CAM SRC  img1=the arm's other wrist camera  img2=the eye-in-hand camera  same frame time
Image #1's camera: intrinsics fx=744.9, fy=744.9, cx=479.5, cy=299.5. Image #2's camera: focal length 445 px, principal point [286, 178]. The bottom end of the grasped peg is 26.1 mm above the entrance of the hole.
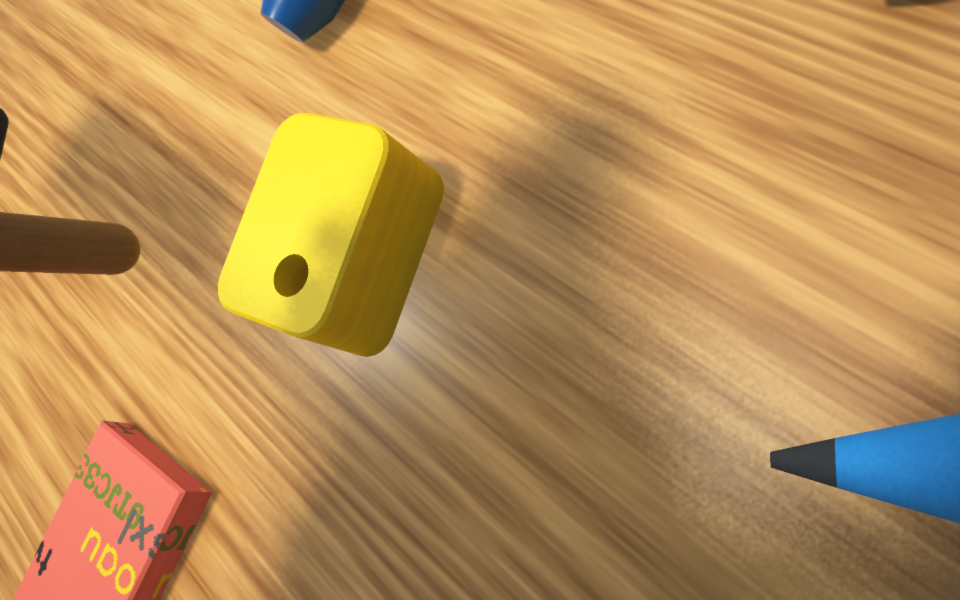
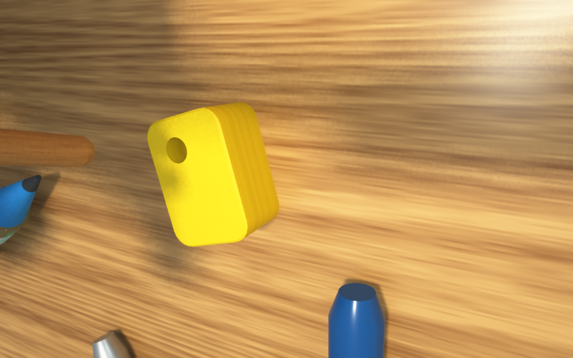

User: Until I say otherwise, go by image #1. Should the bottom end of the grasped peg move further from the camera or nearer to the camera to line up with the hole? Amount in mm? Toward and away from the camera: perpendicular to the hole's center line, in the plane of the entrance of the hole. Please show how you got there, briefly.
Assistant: Image #1: tip at [134, 250], hole at [290, 275]
Image #2: tip at [91, 152], hole at [176, 150]
Let g be the gap along the axis, d the offset away from image #1's camera, and s the offset downward in image #1
s ≈ 4.2 mm
In image #1 it looks 18.7 mm out along the axis: 0.69 g + 0.72 d - 0.02 s = 18.7
In image #2 it looks 16.5 mm out along the axis: 0.67 g - 0.75 d - 0.02 s = 16.5
Solving: g = 26.0 mm, d = 1.1 mm
=> nearer, 1.1 mm
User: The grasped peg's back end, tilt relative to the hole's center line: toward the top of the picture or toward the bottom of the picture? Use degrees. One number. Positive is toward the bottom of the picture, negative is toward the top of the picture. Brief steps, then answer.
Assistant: Tip at [134, 250]
10 mm back along its center line: [55, 245]
If it were straight, that would be at [60, 224]
The difference has a component of 21.1 px toward the bottom of the picture
At about 8.86 px/mm, that's 21.1 / 8.86 = 2.4 mm
Its back end leans asin(2.4 / 10) = 14° that way, so its tip points toward the top of the picture
=> 14
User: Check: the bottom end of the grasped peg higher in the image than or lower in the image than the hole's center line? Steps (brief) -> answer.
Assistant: Tip at [134, 250], hole at [290, 275]
Gap along the axis ≈ 26.1 mm
Pushed straight in, it lands at [276, 299]
Its miss has a component of 27.4 px toward the bottom of the picture
Scale that way ≈ 6.45 px/mm
Offset = 27.4 / 6.45 = 4.2 mm
=> lower
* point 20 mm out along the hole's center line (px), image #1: [190, 235]
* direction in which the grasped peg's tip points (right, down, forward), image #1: [0.50, 0.00, 0.87]
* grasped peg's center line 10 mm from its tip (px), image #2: [44, 149]
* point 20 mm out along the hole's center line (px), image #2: [116, 166]
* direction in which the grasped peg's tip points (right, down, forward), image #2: [0.50, 0.00, 0.87]
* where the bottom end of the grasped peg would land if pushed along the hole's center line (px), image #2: [174, 133]
